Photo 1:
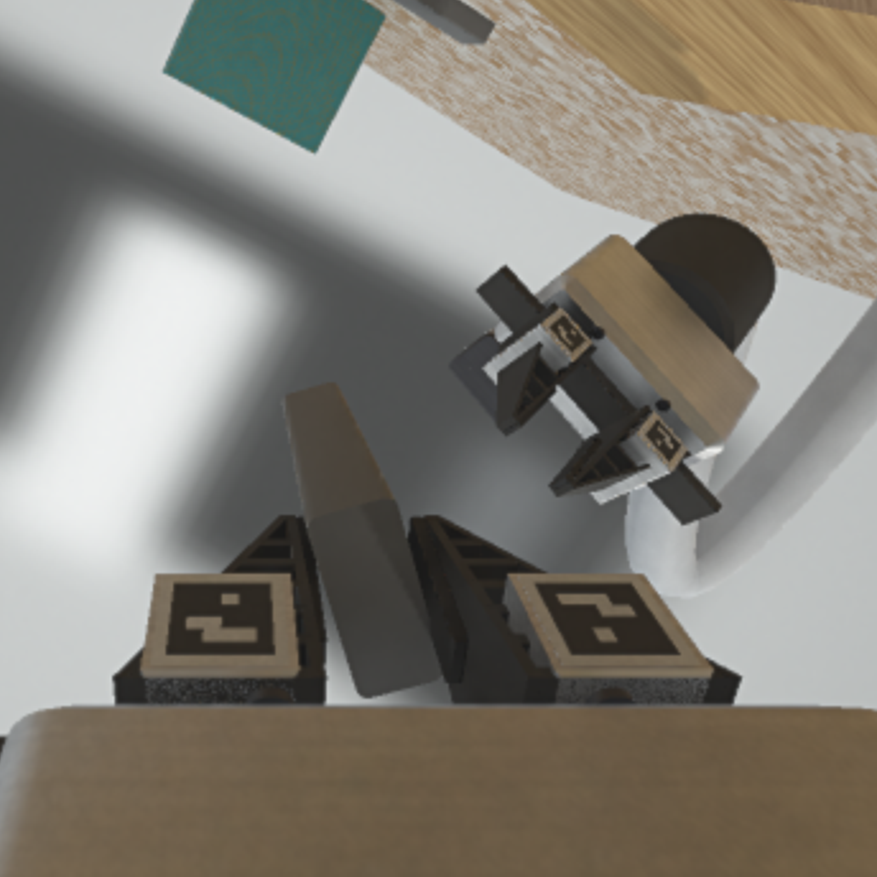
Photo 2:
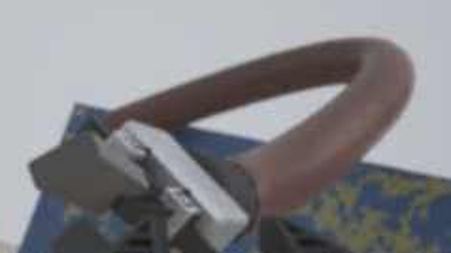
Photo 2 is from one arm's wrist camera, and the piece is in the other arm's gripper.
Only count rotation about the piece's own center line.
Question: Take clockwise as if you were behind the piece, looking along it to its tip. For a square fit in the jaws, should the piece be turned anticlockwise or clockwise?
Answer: Clockwise
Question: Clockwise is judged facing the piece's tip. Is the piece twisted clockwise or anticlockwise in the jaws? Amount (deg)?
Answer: 17 degrees clockwise
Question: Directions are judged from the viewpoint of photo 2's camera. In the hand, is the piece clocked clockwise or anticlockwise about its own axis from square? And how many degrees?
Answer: 17 degrees clockwise
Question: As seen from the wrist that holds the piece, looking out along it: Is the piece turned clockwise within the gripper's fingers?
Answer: No
